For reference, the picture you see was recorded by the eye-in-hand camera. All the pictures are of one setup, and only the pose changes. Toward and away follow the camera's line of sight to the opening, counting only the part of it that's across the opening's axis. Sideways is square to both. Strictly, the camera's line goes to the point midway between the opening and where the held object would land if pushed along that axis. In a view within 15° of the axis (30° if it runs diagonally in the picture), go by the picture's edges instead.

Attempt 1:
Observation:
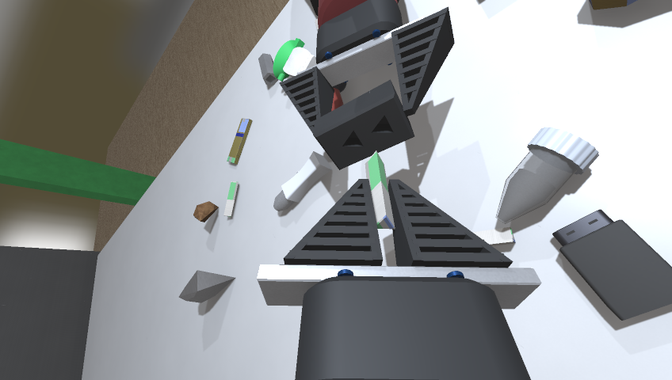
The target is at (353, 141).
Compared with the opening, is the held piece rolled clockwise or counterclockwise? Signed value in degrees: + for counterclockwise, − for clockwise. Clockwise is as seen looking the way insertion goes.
-1

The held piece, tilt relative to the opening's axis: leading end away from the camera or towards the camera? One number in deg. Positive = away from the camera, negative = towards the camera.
1

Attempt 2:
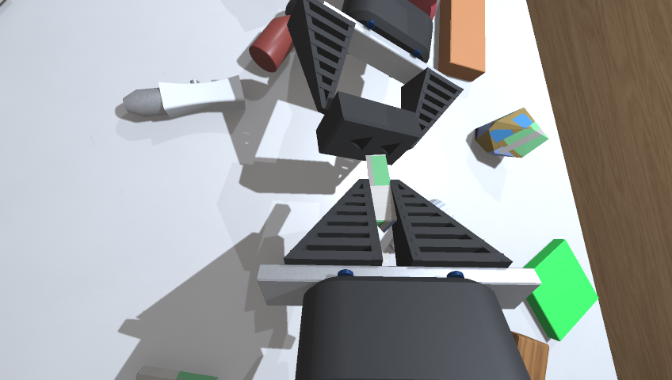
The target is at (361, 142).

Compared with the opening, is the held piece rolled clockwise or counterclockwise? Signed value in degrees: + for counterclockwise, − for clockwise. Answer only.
-2

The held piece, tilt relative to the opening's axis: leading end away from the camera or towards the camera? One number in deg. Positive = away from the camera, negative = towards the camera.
18

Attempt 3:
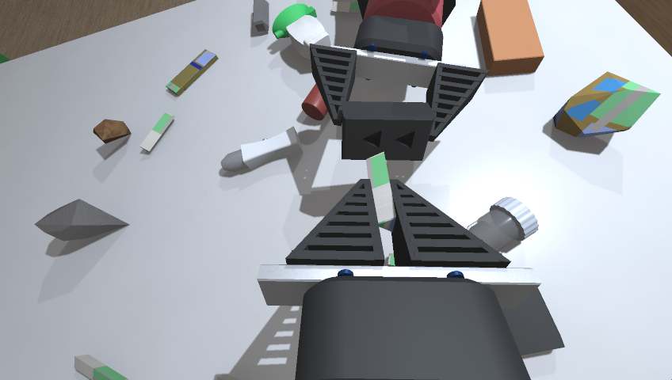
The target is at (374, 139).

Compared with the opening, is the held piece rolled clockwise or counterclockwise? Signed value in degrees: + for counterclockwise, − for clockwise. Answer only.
0

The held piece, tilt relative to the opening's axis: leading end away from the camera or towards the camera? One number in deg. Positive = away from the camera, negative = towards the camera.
0

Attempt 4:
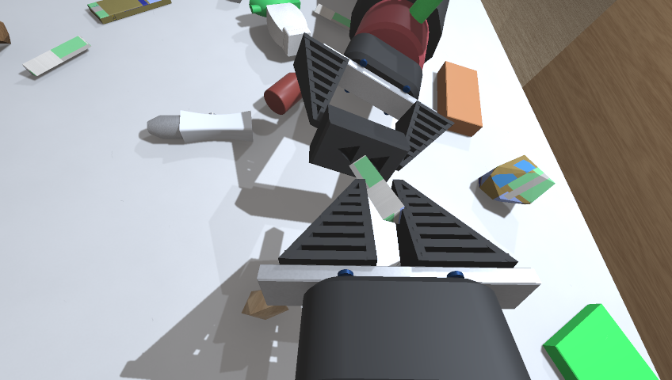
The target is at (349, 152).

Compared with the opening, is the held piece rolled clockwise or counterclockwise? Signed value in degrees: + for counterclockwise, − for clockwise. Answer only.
23

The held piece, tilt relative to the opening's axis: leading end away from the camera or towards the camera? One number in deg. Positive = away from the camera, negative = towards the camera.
4

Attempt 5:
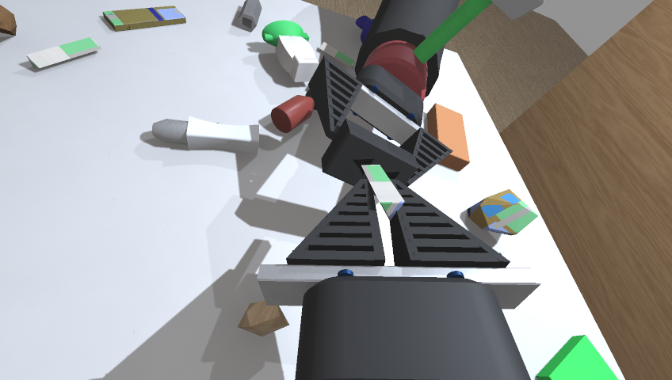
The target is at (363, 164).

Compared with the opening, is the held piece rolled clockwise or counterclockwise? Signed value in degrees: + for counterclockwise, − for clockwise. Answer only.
-2

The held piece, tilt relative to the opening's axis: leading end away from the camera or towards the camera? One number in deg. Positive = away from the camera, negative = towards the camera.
10

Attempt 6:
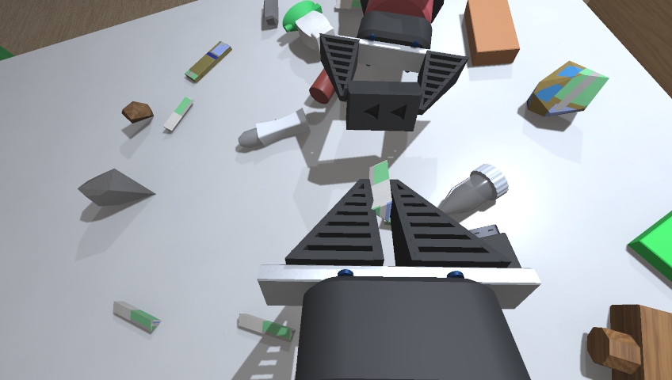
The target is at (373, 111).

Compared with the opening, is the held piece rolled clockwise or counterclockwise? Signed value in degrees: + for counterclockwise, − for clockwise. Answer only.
1

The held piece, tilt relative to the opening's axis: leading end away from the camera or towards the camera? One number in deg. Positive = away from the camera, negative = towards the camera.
17

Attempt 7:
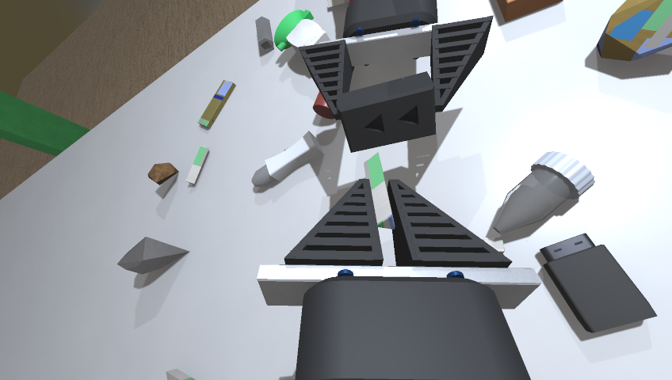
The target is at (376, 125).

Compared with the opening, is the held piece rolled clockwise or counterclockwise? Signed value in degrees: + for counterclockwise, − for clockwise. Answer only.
1

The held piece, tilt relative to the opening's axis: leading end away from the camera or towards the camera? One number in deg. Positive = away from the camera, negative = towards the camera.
2

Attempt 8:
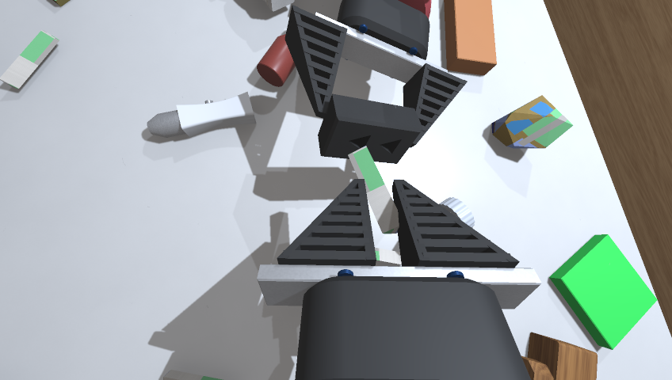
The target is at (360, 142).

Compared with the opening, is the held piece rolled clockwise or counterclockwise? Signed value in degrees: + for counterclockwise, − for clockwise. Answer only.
9

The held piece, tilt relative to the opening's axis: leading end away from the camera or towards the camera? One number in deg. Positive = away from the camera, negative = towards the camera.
-6
